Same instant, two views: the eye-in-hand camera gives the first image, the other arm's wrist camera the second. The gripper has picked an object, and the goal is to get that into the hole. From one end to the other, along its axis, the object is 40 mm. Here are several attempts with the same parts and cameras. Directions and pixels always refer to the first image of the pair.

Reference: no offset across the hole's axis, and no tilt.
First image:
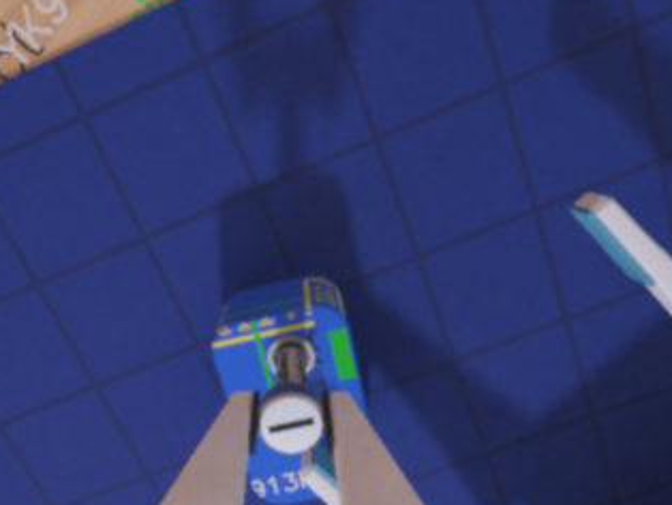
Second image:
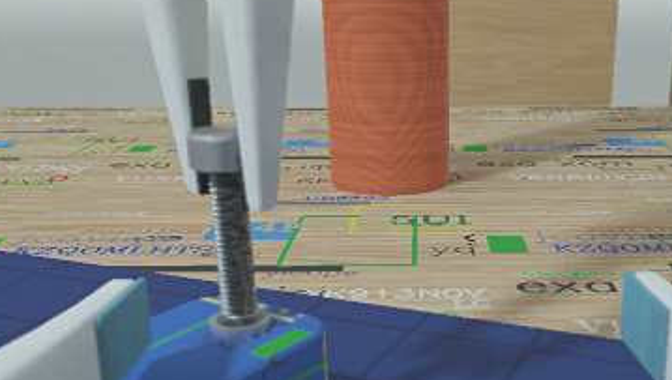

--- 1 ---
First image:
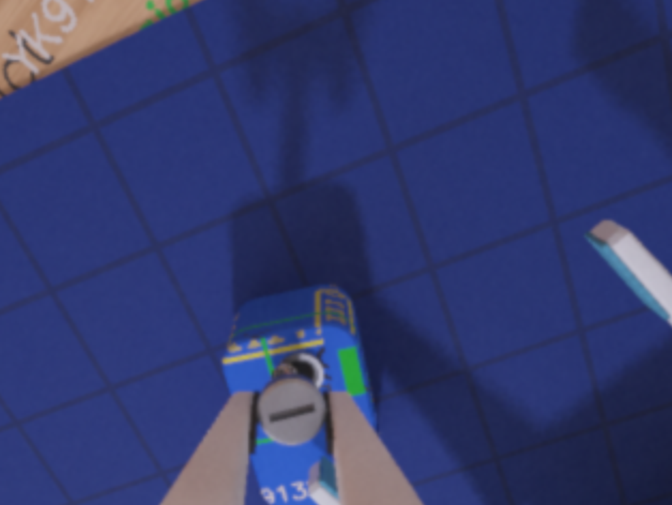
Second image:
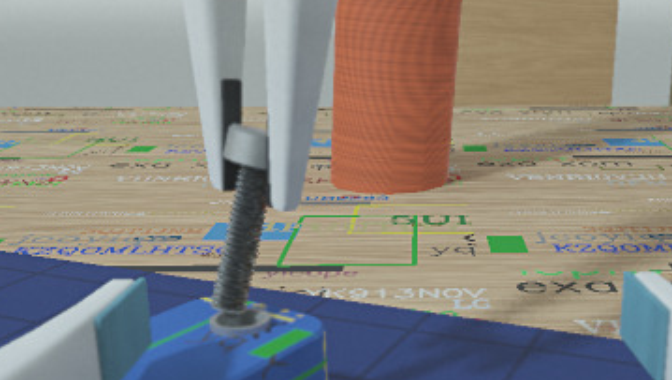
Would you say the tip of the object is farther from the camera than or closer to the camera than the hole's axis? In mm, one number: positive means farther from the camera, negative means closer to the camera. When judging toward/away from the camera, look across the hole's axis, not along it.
0.6
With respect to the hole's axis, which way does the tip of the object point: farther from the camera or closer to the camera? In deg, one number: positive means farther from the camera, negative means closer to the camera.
16
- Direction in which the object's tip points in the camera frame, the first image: [-0.06, -0.18, 0.98]

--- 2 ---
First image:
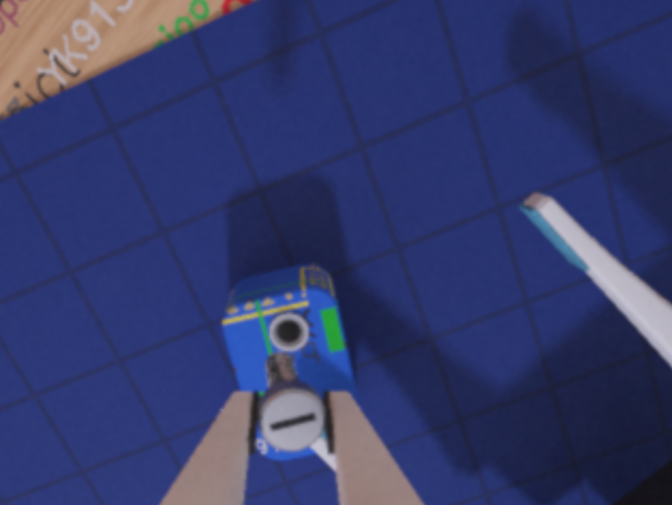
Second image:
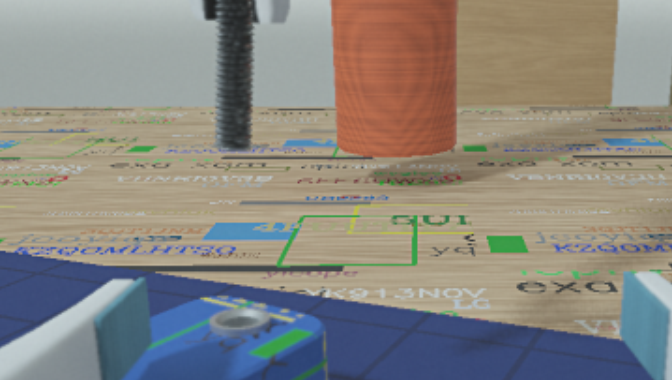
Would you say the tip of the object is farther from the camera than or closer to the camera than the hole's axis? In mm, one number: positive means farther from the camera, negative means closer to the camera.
-3.4
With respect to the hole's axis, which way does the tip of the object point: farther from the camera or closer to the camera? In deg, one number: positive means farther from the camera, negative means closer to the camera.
4
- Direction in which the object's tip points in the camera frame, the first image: [-0.10, -0.32, 0.94]

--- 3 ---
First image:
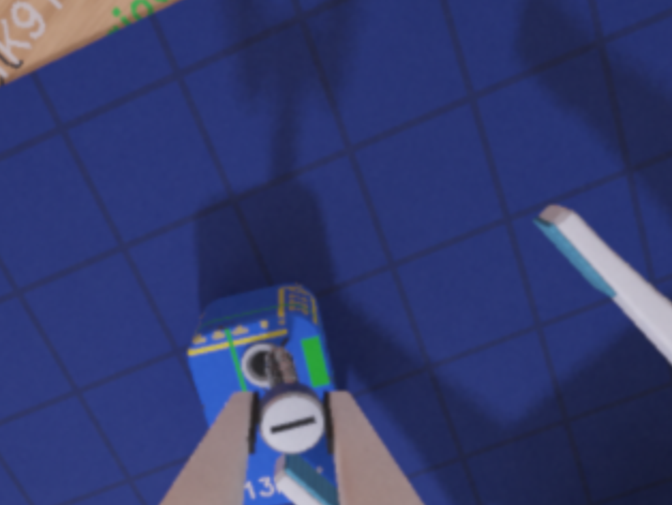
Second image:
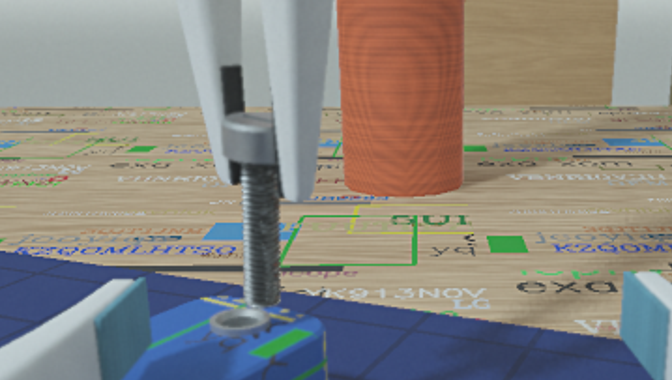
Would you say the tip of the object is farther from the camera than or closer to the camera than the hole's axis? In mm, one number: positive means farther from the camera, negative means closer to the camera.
-3.5
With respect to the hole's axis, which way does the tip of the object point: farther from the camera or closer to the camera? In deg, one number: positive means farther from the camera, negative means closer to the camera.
1
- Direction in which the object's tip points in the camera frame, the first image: [-0.10, -0.37, 0.92]
